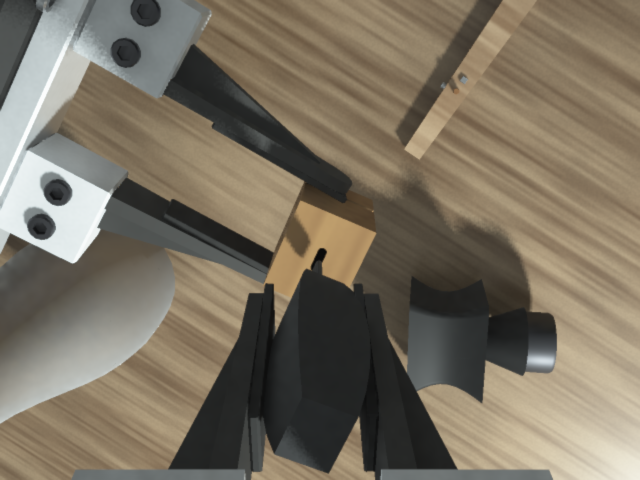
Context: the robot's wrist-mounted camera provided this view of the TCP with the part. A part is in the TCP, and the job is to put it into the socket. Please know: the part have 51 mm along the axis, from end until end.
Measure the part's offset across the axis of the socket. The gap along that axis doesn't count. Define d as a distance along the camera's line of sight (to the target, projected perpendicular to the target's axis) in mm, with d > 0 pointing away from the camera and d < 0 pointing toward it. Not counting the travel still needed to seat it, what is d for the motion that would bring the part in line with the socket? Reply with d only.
-1.1

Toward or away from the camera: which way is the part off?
Away from the camera

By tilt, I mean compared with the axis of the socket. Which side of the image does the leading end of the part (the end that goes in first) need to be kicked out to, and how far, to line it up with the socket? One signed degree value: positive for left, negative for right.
-3°

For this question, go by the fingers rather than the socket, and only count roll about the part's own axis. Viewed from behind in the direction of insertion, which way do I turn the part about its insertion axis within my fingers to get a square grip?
Anticlockwise

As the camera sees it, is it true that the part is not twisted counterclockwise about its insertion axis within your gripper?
Yes
